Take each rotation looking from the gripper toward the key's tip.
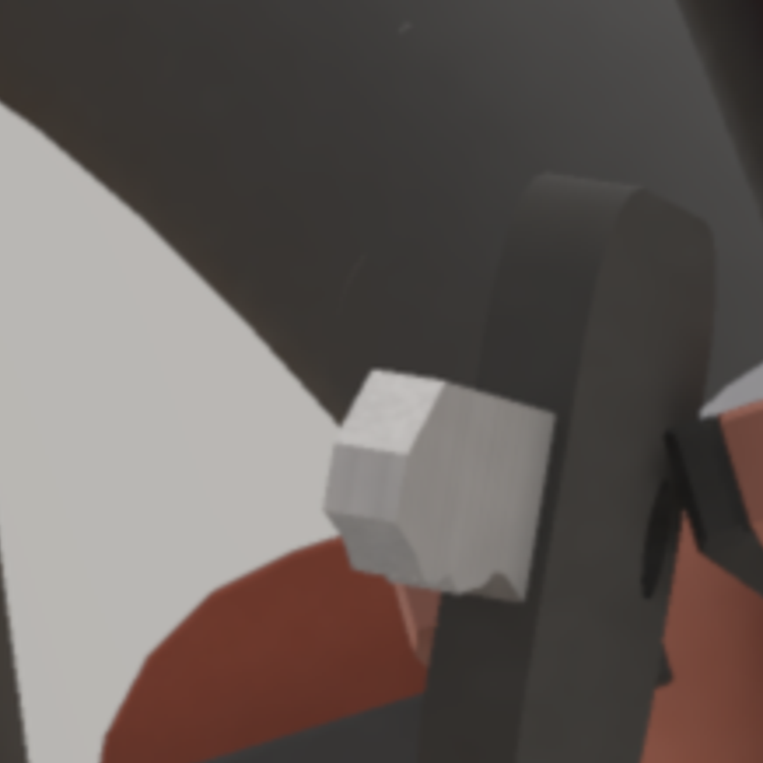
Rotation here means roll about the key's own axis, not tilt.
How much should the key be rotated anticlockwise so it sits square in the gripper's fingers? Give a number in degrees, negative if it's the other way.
-27
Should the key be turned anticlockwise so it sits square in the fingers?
No
